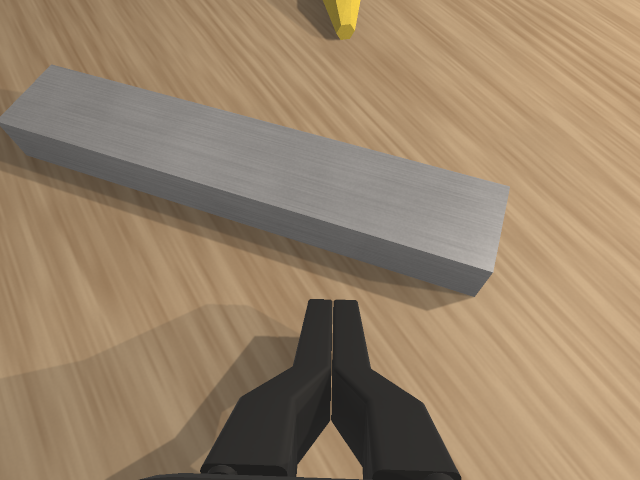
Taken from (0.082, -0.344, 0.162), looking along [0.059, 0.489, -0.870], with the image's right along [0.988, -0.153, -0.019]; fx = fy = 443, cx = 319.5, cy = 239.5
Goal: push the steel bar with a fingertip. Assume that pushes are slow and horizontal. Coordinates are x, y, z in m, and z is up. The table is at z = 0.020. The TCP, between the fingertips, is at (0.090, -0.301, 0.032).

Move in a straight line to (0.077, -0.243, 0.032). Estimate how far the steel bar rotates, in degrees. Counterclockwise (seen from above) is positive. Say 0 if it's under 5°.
12
